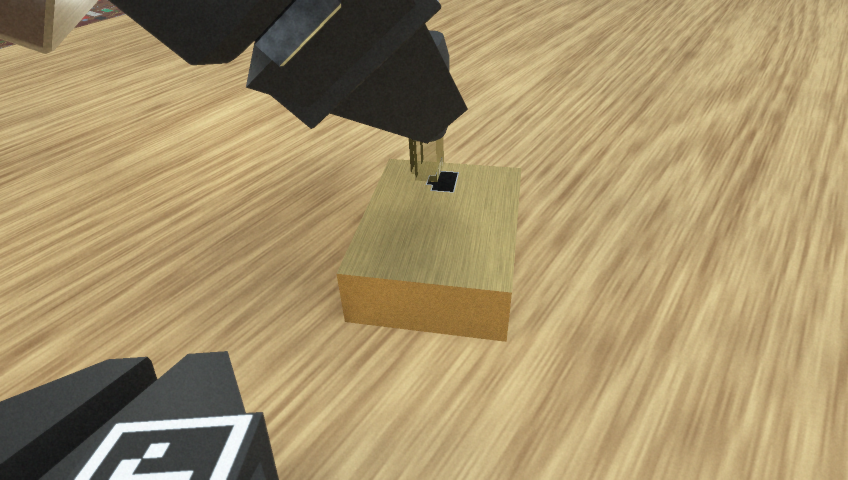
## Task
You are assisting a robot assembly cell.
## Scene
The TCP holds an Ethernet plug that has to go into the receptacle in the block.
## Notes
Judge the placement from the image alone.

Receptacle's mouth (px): (445, 181)
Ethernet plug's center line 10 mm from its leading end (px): (428, 142)
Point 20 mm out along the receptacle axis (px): (445, 127)
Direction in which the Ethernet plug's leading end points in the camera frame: [0.04, 0.76, 0.65]
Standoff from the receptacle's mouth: 10.9 mm
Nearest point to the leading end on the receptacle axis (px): (445, 153)
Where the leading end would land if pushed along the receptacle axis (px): (430, 200)
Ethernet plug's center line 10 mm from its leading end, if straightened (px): (429, 142)
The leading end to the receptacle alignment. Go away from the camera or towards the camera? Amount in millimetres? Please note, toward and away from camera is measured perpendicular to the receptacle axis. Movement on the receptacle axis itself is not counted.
Away, 11.2 mm
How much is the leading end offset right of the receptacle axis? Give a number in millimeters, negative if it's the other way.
-4.8
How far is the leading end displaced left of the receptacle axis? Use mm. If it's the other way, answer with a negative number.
+4.8
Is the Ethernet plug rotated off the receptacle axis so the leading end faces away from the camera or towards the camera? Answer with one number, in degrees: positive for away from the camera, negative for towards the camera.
+2
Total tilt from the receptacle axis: 2°
